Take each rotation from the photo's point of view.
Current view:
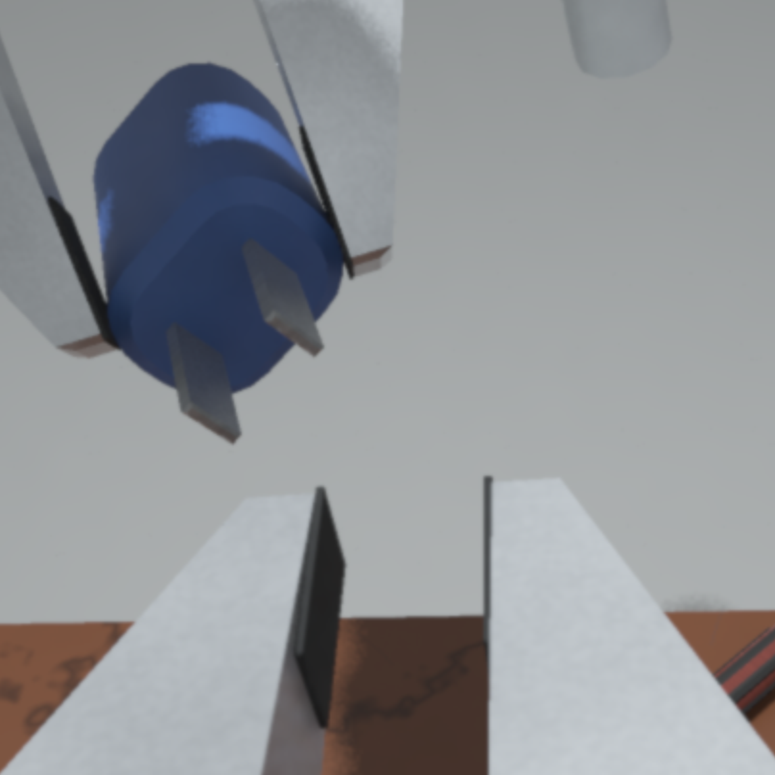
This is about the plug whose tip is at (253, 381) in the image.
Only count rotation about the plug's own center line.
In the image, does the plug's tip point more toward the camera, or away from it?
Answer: toward
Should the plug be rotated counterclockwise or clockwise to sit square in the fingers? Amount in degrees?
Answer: clockwise, 31°
